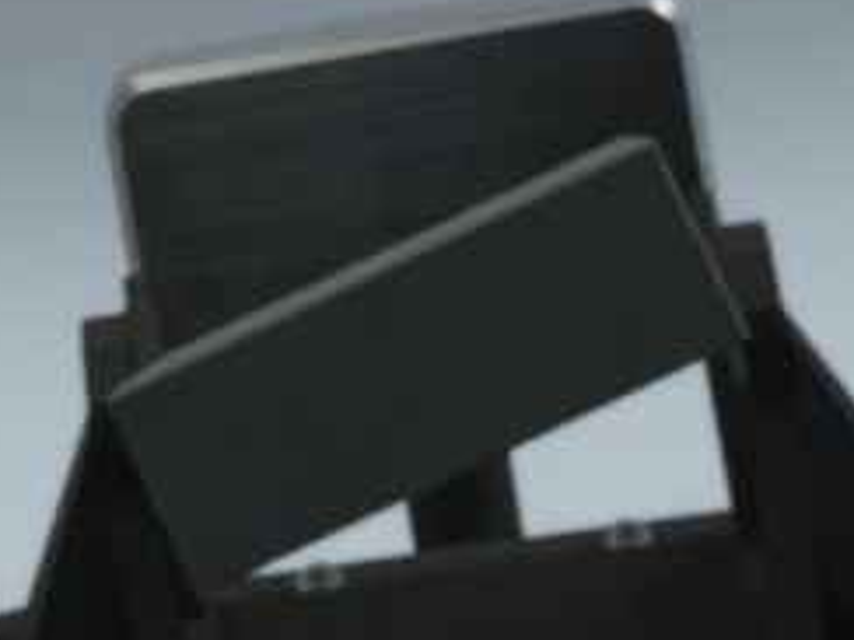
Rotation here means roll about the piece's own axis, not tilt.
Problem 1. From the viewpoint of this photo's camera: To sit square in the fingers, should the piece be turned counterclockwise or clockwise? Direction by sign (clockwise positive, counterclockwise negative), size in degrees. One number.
17
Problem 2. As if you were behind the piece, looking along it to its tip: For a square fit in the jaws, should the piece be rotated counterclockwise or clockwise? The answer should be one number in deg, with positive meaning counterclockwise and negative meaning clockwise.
17
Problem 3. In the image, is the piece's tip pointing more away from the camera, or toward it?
Toward
